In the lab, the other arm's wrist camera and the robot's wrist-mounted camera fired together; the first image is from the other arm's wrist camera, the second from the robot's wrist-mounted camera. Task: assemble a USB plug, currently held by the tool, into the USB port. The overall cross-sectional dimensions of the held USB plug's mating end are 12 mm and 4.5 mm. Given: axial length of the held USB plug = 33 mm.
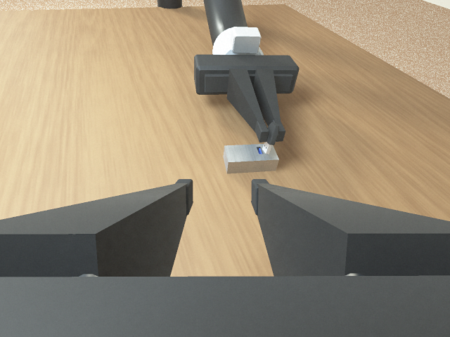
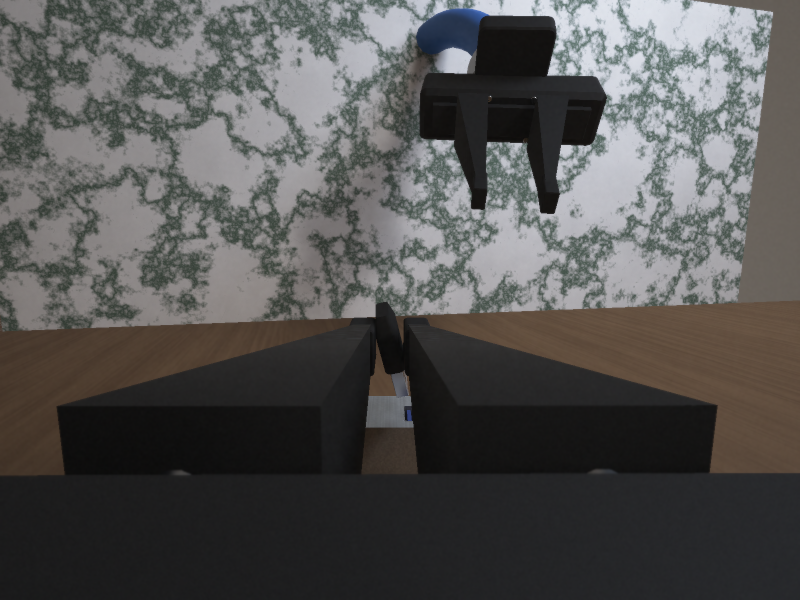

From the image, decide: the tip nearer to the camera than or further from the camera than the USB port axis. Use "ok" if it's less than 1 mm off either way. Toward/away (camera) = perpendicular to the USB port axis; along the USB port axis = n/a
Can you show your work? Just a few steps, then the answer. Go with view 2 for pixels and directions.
View 2: tip at (401, 387), USB port at (411, 413)
View 1: tip at (265, 151), USB port at (259, 150)
Let g be the gap along the axis, d the offset away from view 2's camera, and s the offset to the right in view 2
s ≈ -3.6 mm
In view 2 it looks 9.2 mm out along the axis: 0.92 g + 0.39 d = 9.2
In view 1 it looks 0.0 mm out along the axis: 0.77 g - 0.6 d - 0.21 s = 0.0
Solving: g = 6.1 mm, d = 9.1 mm
So: Further

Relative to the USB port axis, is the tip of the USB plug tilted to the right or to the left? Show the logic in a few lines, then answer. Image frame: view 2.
Tip at (401, 387)
30 mm back along its center line: (383, 316)
If it were straight, that would be at (402, 307)
The difference has a component of 18.0 px to the left
At about 2.85 px/mm, that's 18.0 / 2.85 = 6.3 mm
Its top leans asin(6.3 / 30) = 12° that way, so its tip points to the right
So: Right

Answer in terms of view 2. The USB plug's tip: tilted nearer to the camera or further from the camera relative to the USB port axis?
Further

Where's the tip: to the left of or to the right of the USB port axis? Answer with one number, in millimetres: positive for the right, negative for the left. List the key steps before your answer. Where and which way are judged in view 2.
Tip at (401, 387), USB port at (411, 413)
Gap along the axis ≈ 6.2 mm
Pushed straight in, it lands at (401, 403)
Its miss has a component of 10.0 px to the left
Scale that way ≈ 2.76 px/mm
Offset = 10.0 / 2.76 = 3.6 mm
So: -3.6
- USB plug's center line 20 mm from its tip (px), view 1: (271, 135)
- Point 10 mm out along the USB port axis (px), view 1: (261, 143)
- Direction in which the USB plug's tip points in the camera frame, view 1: [-0.25, 0.87, 0.44]
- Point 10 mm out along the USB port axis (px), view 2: (412, 386)
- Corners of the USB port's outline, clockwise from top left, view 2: (403, 406), (418, 406), (420, 420), (405, 420)
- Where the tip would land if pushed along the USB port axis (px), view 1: (264, 155)

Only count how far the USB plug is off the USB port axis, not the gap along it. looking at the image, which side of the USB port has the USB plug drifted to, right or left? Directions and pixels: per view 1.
right
